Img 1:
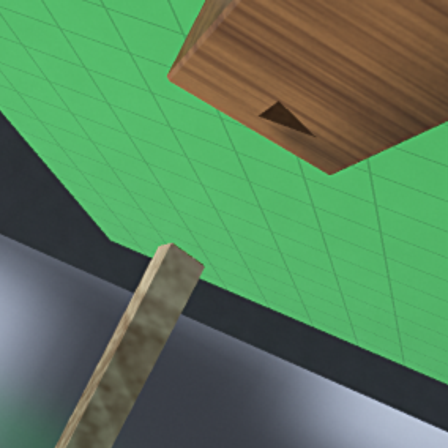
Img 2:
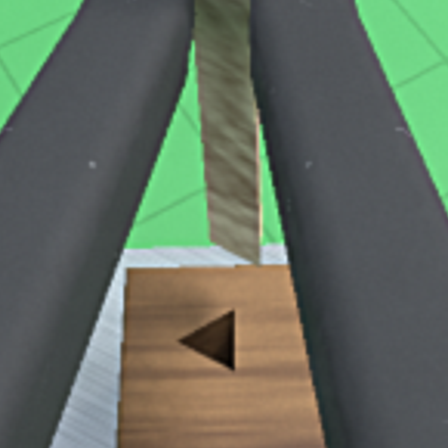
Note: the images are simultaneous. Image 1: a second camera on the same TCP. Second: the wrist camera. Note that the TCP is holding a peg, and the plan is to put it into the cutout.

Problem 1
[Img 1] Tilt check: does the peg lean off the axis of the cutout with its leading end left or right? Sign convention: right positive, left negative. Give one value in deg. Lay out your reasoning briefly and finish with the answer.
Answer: Leading end at [179, 250]
30 mm back along its center line: [90, 422]
If it were straight, that would be at [91, 422]
The difference has a component of 1.0 px left
At about 6.4 px/mm, that's 1.0 / 6.4 = 0.2 mm
Its back end leans asin(0.2 / 30) = 0° that way
Final answer: 0
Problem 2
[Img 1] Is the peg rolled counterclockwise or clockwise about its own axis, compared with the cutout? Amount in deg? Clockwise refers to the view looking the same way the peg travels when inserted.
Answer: Clockwise, 2°
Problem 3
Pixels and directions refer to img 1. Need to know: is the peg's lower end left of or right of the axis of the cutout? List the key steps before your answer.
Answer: Leading end at [179, 250], cutout at [284, 118]
Gap along the axis ≈ 25.4 mm
Pushed straight in, it lands at [253, 104]
Its miss has a component of 33.6 px left
Scale that way ≈ 6.46 px/mm
Offset = 33.6 / 6.46 = 5.2 mm
Final answer: Left
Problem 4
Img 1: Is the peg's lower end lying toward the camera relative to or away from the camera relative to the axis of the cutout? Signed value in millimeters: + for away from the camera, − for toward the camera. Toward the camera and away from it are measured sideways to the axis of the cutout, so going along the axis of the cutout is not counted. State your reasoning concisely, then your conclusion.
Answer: Img 1: leading end at [179, 250], cutout at [284, 118]
Img 2: leading end at [244, 242], cutout at [215, 340]
Let g be the gap along the axis, d the offset away from img 1's camera, and s the offset to the right in img 1
s ≈ -5.2 mm
In img 1 it looks 24.2 mm out along the axis: 0.94 g + 0.33 d = 24.2
In img 2 it looks 12.5 mm out along the axis: 0.45 g + 0.89 d - 0.08 s = 12.5
Solving: g = 25.5 mm, d = 0.7 mm
Final answer: 0.7
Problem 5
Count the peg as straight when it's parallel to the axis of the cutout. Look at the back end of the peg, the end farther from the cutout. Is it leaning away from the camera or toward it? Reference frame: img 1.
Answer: Away
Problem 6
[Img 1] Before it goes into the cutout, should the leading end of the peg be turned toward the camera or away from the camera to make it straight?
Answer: away
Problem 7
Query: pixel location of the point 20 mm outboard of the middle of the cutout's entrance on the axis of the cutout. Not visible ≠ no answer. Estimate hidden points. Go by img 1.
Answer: [225, 234]
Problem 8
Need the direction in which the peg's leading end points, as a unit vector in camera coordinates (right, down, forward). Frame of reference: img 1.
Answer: [0.46, -0.89, -0.06]
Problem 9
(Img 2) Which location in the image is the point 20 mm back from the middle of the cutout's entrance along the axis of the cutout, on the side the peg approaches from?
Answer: [210, 273]
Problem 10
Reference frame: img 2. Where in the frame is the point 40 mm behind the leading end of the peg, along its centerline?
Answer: [234, 58]
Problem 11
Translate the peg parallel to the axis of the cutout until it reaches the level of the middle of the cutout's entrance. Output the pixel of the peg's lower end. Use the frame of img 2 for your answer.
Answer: [248, 329]
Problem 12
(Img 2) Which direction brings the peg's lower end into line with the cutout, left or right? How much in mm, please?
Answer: Left, 5.1 mm
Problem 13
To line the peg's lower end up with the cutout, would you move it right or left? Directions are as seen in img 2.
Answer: Left
